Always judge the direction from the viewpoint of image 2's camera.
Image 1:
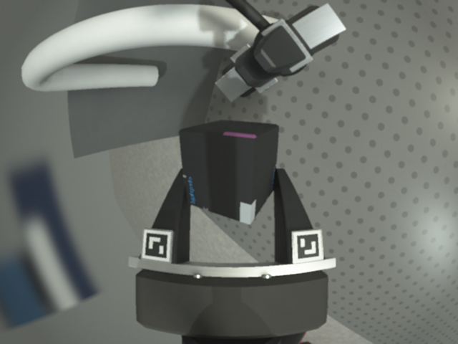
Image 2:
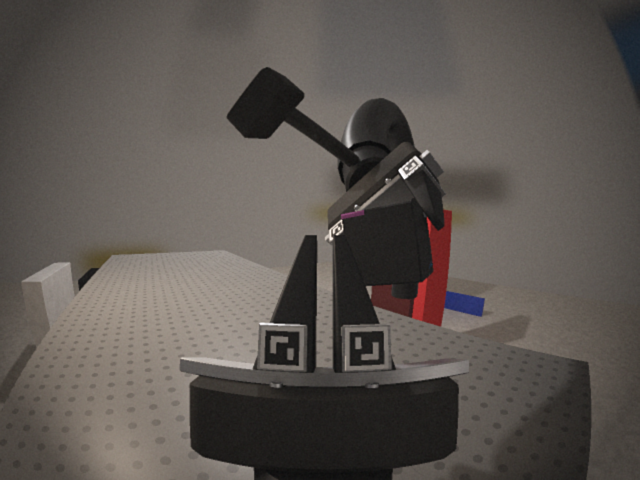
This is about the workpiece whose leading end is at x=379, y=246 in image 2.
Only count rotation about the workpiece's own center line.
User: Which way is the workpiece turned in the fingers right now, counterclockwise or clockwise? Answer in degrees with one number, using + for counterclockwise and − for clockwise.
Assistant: -28.1
